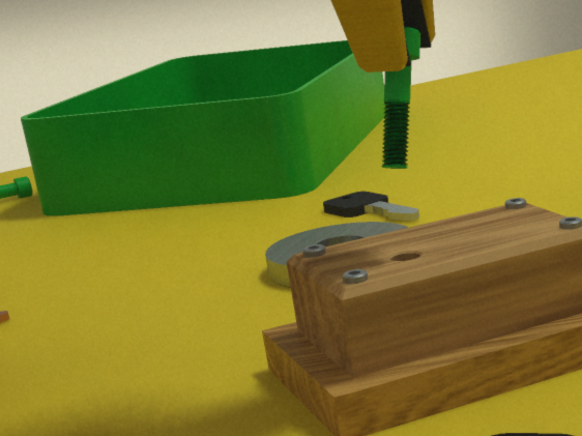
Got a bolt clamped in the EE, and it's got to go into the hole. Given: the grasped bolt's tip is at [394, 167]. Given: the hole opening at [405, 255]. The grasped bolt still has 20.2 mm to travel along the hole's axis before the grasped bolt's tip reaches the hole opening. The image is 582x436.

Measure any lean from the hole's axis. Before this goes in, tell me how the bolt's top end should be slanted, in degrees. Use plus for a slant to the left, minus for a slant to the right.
+9.5°

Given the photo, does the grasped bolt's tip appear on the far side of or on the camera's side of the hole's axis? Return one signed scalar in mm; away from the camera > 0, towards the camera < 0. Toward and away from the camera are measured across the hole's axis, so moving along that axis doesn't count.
0.4

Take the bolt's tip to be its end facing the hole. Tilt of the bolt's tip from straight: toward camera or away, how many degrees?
Toward, 16.5°

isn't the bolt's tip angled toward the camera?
yes

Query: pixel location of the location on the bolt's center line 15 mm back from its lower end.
[397, 99]

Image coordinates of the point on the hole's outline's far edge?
[404, 251]

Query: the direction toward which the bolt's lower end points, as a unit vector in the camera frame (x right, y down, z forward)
[-0.04, 1.00, 0.03]

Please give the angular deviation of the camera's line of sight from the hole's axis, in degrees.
73.6°

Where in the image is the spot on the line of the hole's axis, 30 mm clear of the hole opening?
[388, 124]

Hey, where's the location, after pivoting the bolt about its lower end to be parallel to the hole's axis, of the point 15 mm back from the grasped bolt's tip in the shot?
[385, 100]

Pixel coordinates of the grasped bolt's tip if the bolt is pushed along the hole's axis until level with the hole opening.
[405, 255]

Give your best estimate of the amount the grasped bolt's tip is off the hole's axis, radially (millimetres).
0.4 mm
